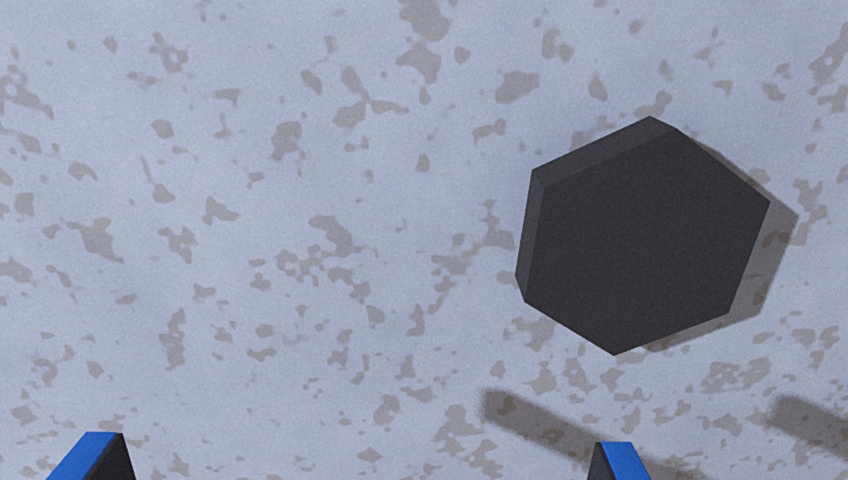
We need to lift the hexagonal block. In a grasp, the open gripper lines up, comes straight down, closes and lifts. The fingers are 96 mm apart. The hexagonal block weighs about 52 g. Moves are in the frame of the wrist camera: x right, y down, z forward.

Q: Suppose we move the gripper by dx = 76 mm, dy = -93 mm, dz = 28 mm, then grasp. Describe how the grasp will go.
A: The fingers miss it, and close on air.
